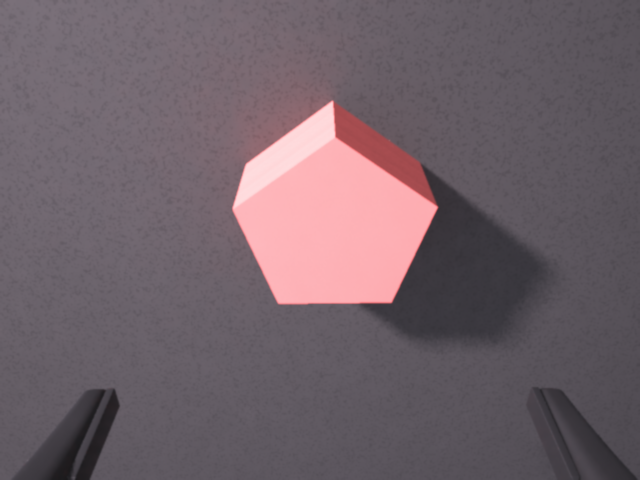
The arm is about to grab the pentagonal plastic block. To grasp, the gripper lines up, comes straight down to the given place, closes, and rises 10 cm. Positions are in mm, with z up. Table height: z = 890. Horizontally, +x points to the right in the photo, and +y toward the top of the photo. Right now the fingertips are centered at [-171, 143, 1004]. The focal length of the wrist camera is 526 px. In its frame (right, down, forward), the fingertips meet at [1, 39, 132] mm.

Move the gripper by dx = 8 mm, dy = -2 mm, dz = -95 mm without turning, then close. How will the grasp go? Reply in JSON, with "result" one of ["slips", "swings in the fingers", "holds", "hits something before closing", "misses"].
{"result": "holds"}
